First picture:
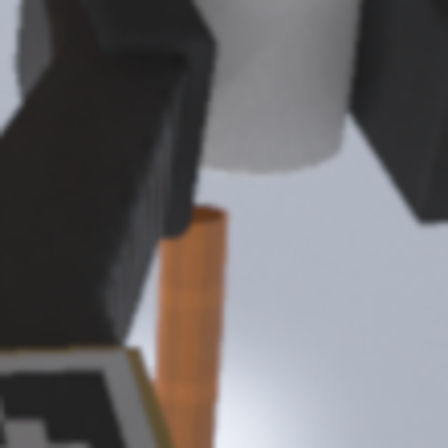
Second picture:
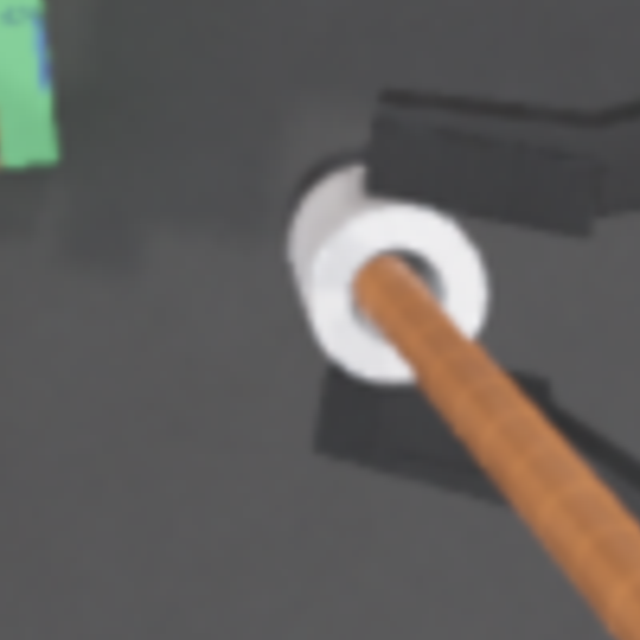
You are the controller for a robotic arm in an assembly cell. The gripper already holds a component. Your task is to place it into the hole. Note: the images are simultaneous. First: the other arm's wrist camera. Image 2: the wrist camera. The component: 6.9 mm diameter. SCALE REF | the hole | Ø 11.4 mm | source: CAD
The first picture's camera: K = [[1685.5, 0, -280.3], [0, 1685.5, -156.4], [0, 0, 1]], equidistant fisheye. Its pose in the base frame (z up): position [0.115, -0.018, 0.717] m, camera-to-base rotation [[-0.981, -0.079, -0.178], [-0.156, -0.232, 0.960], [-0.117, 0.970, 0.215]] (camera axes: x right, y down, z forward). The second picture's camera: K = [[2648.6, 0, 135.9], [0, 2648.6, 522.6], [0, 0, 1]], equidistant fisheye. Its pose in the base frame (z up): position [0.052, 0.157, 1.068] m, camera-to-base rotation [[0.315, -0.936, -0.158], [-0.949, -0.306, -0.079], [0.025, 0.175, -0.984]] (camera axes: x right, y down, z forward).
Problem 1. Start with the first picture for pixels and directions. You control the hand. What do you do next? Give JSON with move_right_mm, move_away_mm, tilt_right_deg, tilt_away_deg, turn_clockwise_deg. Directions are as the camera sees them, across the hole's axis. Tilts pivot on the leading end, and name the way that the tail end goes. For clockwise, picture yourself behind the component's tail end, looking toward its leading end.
{"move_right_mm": 3.4, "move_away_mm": -2.2, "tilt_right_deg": -4, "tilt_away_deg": 6, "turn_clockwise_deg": 0}
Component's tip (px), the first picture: (194, 213)
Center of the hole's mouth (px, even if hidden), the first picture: (238, 136)
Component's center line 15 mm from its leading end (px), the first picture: (188, 354)
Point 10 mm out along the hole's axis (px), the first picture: (227, 231)
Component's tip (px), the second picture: (382, 286)
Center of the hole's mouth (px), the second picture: (397, 296)
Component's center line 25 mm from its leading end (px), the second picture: (435, 348)
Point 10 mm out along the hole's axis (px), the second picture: (407, 315)
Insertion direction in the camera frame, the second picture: [-0.01, -0.29, 0.96]
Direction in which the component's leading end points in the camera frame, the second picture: [-0.12, -0.33, 0.93]
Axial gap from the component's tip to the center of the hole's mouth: 9.4 mm
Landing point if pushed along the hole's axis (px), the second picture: (374, 270)
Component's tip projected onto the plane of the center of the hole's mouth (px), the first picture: (203, 124)
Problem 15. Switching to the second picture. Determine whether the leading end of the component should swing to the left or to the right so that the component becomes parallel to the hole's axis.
Right
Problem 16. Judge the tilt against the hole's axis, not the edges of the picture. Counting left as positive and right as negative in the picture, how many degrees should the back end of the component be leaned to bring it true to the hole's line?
6°
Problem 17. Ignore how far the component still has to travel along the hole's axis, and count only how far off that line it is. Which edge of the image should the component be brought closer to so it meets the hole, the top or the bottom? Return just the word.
bottom
